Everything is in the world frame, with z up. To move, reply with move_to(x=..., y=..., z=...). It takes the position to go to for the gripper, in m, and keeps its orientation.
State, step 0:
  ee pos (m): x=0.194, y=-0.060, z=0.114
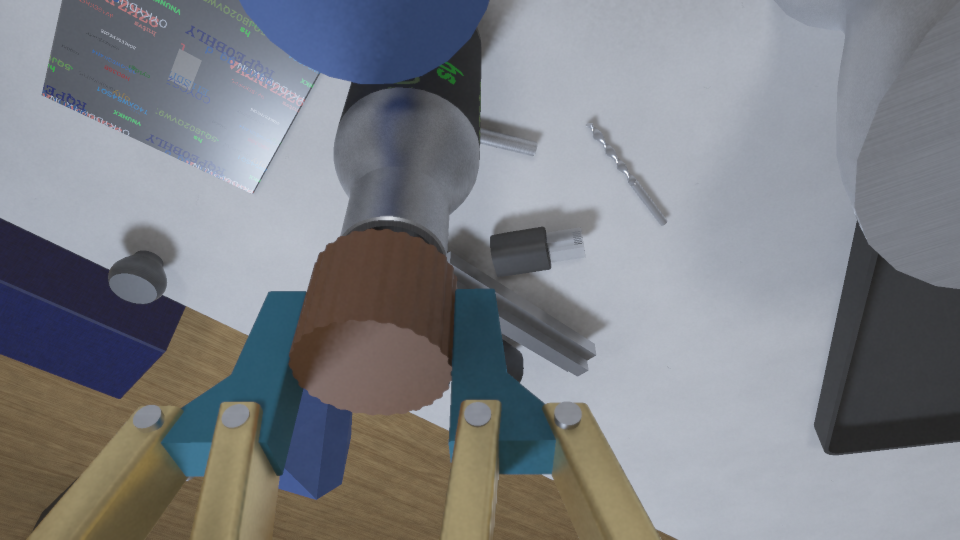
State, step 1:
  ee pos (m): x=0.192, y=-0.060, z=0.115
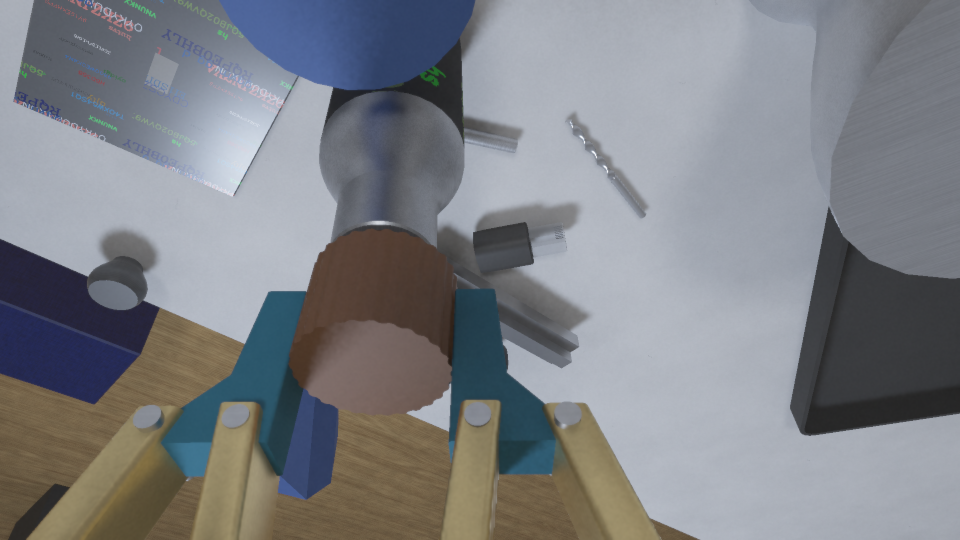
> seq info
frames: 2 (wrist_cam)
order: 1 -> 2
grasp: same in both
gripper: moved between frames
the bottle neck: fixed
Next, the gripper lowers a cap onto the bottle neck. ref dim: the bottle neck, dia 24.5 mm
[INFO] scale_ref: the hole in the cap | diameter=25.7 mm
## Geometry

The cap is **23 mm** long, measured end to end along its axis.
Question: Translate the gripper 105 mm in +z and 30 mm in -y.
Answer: move_to(x=0.192, y=-0.090, z=0.220)
